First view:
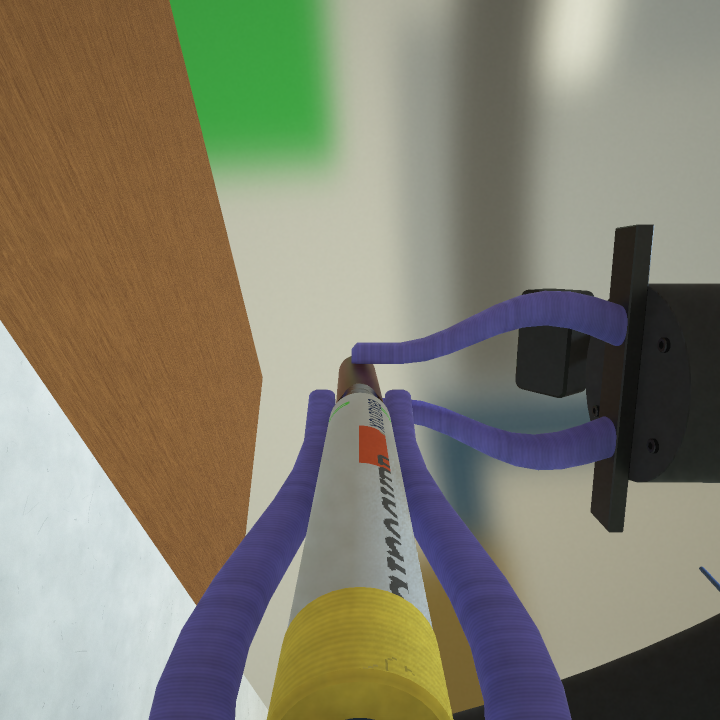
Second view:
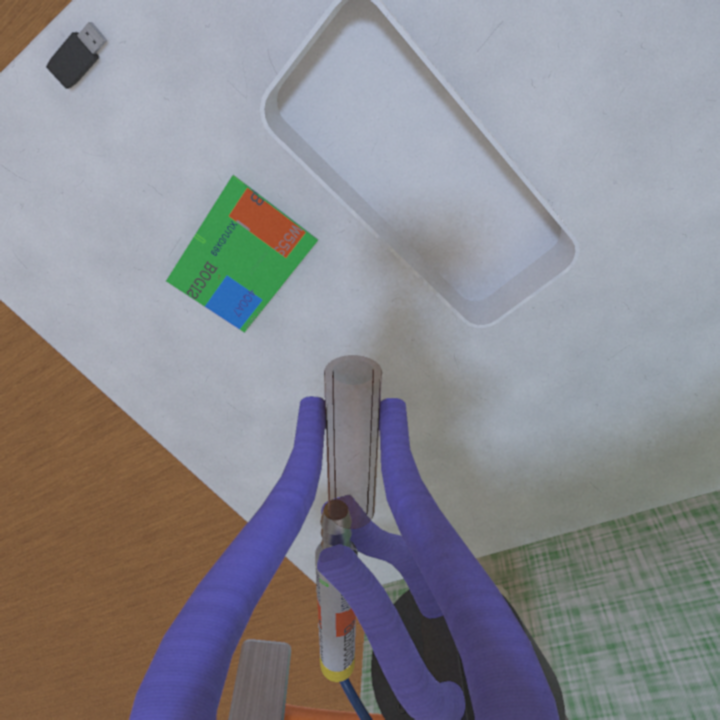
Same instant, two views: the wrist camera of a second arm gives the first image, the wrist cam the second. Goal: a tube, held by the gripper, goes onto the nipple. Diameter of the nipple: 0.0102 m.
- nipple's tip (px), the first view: (359, 396)
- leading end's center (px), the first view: (360, 412)
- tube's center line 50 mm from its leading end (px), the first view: (357, 375)
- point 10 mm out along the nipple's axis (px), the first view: (359, 388)
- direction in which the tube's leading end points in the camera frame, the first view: [0.02, 0.19, -0.98]
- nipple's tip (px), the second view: (335, 509)
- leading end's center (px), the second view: (351, 509)
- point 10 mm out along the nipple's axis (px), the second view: (335, 489)
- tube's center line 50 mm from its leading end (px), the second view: (353, 384)
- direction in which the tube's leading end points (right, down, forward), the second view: [-0.02, 0.81, 0.58]
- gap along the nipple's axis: 0.3 mm
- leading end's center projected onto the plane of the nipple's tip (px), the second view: (351, 510)
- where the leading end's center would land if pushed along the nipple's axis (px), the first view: (360, 412)
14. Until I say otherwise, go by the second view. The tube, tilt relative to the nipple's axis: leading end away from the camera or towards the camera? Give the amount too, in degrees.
towards, 1 degree
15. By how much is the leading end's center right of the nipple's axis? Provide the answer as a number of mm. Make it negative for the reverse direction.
4.9
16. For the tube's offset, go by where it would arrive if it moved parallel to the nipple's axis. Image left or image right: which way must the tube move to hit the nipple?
Image left
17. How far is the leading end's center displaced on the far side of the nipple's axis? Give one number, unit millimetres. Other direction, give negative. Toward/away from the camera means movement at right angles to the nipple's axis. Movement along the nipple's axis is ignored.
-0.2
